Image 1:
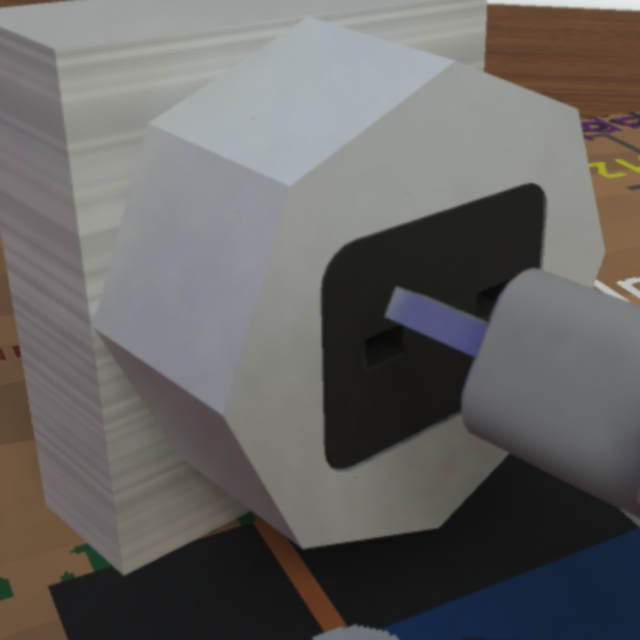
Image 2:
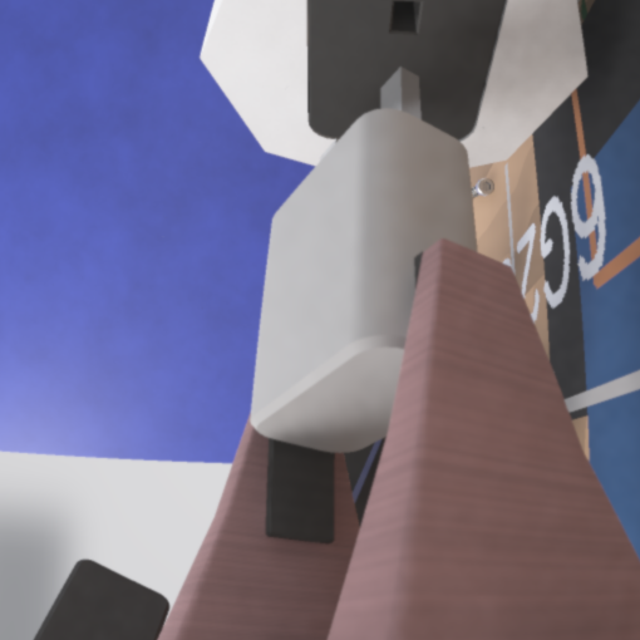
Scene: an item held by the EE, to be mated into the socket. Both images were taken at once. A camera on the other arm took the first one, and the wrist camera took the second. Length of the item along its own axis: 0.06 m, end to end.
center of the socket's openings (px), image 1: (442, 322)
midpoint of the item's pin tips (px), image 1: (454, 320)
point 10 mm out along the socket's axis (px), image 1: (492, 347)
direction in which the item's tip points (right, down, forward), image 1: [-0.77, -0.31, 0.56]
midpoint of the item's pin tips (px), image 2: (366, 116)
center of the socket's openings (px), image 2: (400, 62)
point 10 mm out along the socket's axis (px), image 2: (402, 96)
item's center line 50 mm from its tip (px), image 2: (360, 345)
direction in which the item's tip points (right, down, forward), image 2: [0.02, -0.87, 0.49]
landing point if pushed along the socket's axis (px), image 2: (365, 86)
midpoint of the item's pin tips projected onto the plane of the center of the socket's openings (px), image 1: (409, 298)
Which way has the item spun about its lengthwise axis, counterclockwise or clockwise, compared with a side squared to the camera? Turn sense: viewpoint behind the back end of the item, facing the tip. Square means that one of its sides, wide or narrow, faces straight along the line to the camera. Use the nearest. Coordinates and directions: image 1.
counterclockwise
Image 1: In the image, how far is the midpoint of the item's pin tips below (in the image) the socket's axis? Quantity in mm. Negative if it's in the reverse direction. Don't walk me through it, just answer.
-1.0
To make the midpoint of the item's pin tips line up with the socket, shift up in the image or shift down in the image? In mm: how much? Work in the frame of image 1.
down, 1.0 mm
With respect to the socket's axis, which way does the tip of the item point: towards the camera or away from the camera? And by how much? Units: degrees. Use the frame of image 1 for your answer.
0°
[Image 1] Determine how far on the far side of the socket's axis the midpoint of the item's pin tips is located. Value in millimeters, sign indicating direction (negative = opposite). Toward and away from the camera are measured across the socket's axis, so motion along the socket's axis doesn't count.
-9.2
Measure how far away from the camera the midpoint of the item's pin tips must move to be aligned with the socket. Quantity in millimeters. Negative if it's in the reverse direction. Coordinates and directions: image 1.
9.2
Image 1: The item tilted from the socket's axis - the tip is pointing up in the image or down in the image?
down
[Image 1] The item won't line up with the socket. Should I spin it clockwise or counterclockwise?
Spin it 30° counterclockwise.
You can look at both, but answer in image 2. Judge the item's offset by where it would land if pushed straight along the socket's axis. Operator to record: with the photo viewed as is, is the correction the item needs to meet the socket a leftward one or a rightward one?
Rightward
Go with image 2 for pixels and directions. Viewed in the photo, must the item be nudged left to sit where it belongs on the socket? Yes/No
No
